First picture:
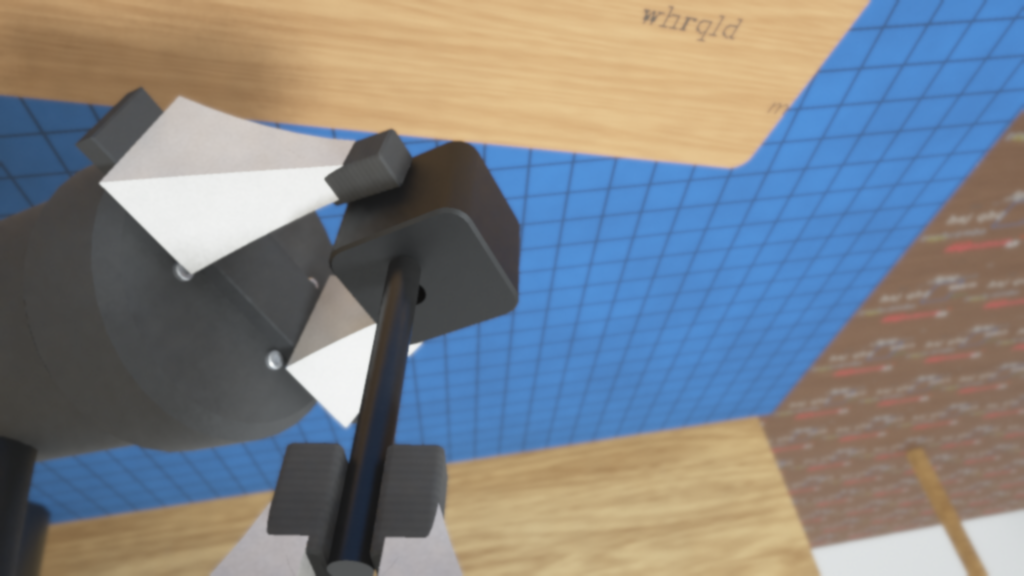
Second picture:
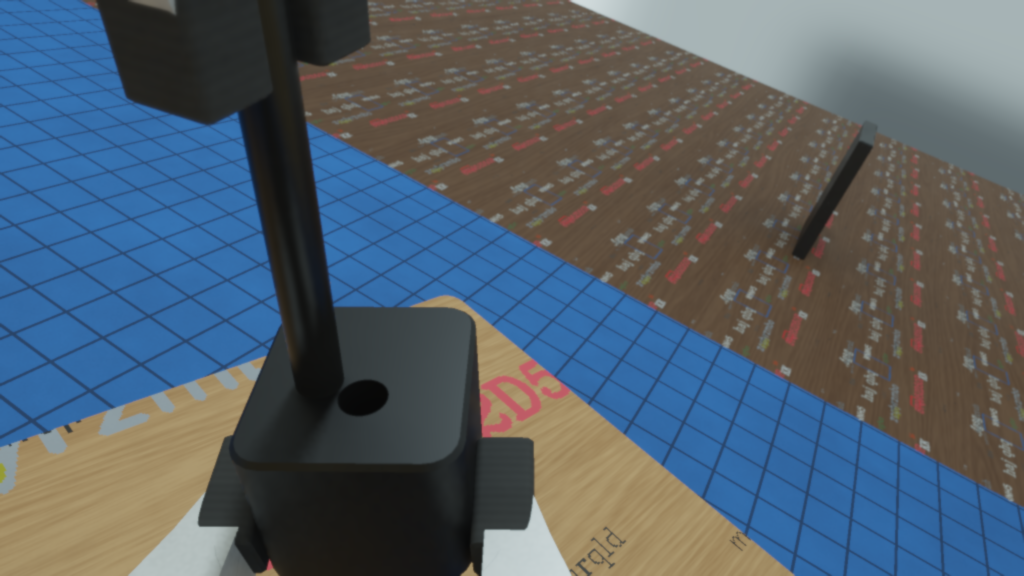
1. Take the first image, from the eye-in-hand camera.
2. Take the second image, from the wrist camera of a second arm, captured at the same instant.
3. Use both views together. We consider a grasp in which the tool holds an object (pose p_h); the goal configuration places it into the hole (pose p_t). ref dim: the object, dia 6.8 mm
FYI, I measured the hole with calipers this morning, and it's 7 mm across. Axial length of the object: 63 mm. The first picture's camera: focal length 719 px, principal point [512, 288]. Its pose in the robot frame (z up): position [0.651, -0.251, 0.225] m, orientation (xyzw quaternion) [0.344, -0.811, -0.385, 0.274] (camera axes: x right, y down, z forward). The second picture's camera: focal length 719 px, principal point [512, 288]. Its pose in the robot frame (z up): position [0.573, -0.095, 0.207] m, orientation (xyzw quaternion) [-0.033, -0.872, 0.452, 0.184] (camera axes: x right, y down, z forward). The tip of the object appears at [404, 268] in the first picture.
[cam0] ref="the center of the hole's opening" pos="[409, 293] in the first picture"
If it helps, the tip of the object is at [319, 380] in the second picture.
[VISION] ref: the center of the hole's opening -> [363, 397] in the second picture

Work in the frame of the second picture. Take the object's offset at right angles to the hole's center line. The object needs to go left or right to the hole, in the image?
Right
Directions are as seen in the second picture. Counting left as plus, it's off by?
5.2 mm
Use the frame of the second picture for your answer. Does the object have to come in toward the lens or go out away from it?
in
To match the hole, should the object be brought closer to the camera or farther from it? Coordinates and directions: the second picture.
Closer
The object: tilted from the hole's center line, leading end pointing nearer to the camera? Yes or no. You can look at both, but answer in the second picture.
no
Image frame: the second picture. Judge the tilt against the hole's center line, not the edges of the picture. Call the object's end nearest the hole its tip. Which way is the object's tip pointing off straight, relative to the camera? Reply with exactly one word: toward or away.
away
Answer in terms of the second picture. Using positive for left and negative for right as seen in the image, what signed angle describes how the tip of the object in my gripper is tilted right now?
3°
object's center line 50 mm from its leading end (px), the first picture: [365, 489]
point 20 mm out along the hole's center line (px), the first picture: [396, 363]
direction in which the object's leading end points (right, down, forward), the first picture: [0.02, -0.71, 0.70]
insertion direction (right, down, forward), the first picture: [0.02, -0.66, 0.75]
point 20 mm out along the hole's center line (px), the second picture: [340, 281]
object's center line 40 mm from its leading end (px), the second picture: [272, 117]
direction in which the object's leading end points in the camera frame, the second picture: [-0.04, 0.78, 0.63]
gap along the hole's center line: 0.4 mm
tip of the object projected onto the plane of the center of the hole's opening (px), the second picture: [320, 382]
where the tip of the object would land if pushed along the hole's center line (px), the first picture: [405, 267]
